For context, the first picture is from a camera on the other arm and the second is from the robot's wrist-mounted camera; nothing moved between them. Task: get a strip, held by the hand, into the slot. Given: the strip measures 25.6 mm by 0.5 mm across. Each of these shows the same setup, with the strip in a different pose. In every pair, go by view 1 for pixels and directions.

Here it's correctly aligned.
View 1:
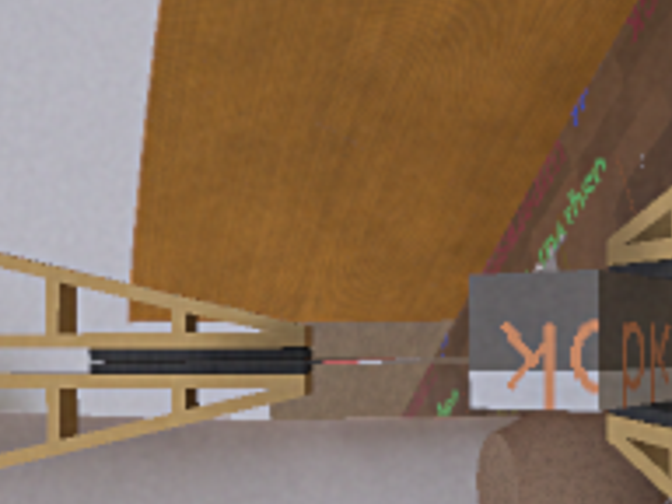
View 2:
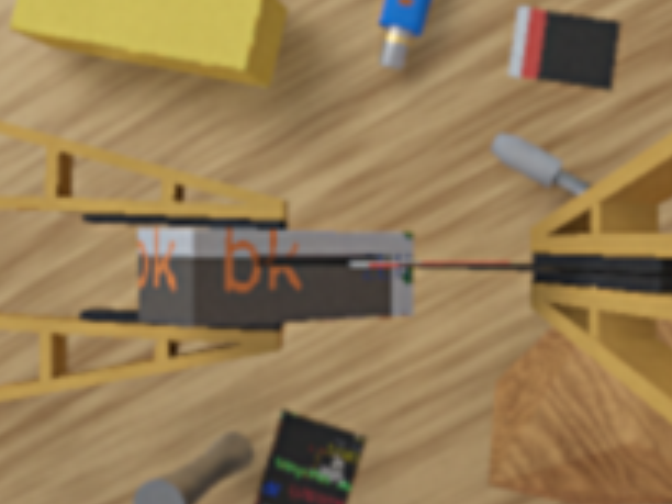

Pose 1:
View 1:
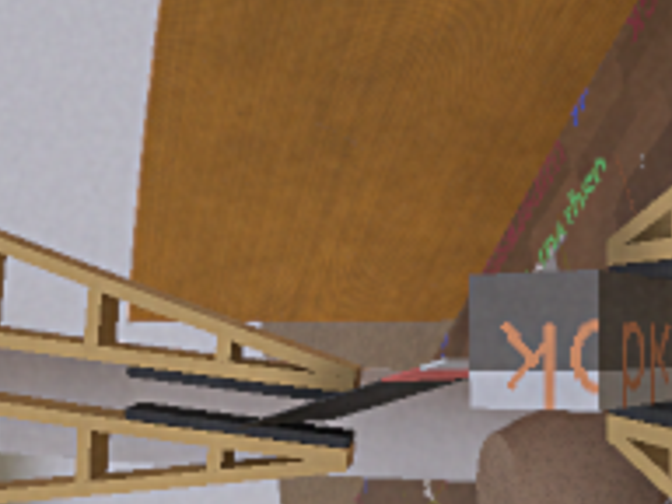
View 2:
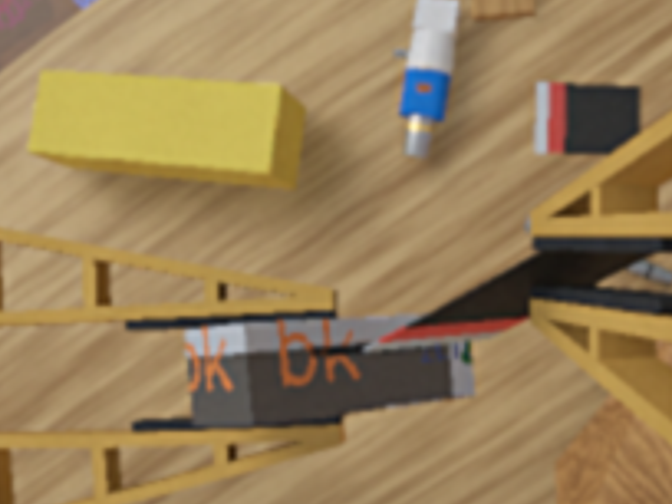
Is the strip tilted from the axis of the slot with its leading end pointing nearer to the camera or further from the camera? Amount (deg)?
3 deg further
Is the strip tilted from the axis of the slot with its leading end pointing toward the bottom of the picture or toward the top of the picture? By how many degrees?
16 deg up
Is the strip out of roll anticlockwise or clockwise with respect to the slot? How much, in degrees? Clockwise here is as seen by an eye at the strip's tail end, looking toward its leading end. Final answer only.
0 deg
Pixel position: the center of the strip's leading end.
(491, 359)

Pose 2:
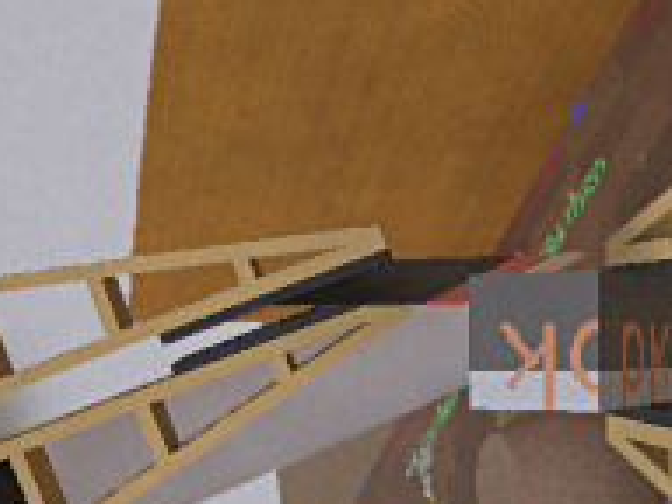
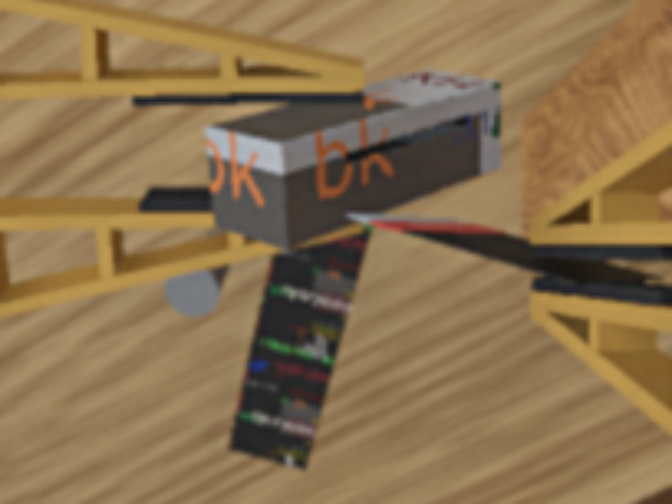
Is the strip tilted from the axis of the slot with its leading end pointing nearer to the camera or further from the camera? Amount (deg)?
1 deg nearer
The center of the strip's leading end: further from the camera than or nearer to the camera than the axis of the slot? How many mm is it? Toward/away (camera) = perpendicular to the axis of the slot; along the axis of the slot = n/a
3.4 mm nearer
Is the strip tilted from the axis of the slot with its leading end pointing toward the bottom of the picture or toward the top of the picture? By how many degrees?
1 deg down
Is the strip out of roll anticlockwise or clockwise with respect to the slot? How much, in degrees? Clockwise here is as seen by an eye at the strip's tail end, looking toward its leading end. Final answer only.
17 deg clockwise
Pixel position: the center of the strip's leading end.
(543, 276)

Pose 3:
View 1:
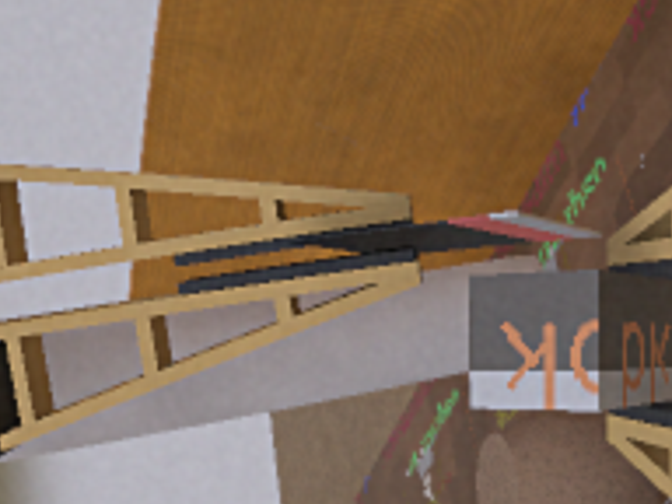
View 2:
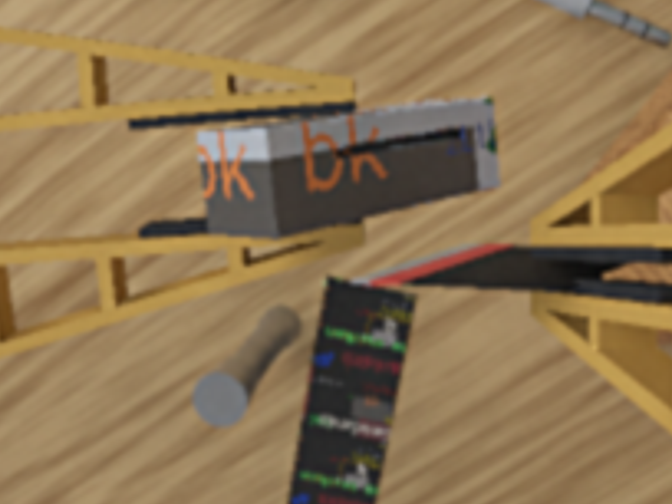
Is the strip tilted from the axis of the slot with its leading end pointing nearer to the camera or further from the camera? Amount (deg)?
0 deg
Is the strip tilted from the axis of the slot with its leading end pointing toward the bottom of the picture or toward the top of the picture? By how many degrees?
2 deg up
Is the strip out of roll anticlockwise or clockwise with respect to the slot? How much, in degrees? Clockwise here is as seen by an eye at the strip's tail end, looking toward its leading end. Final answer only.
1 deg anticlockwise
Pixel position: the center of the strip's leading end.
(563, 224)

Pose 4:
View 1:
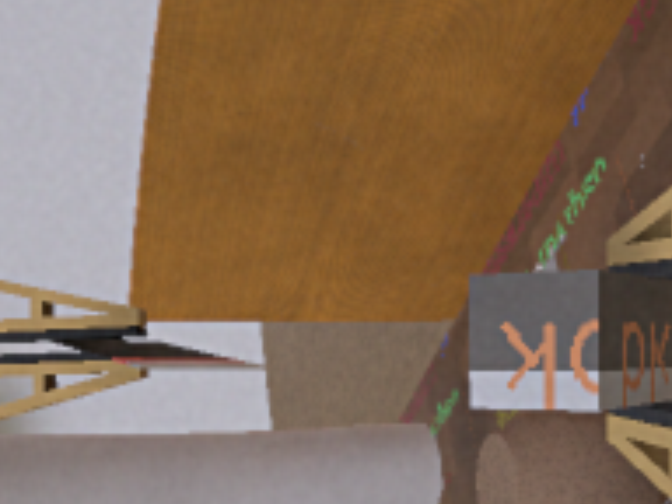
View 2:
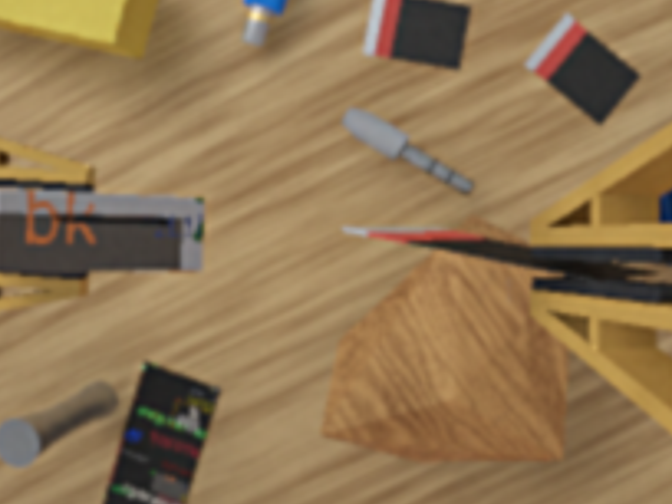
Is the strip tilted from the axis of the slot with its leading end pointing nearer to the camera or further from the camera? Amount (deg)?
11 deg nearer
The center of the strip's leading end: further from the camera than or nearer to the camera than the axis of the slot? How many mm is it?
2.4 mm further
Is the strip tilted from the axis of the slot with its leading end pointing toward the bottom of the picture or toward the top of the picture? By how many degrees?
8 deg down
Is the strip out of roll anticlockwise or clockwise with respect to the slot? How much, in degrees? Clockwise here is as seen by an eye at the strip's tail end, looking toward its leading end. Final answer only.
0 deg
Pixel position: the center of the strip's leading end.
(204, 367)
